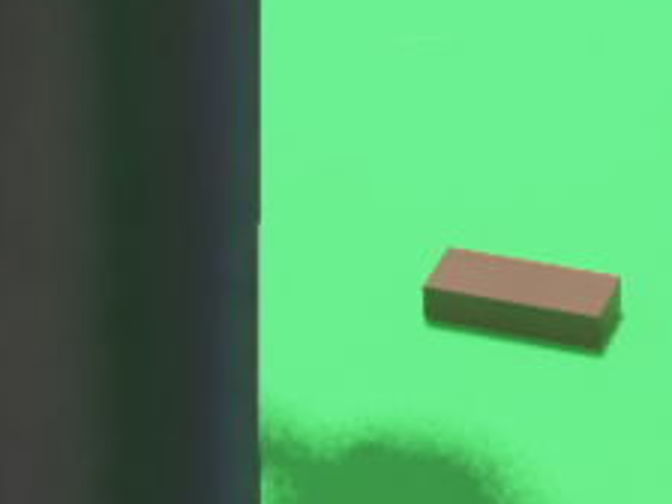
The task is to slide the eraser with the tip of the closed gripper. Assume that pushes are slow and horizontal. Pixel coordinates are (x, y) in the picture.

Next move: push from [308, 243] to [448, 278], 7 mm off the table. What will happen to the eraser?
It slides along with almost no turn.
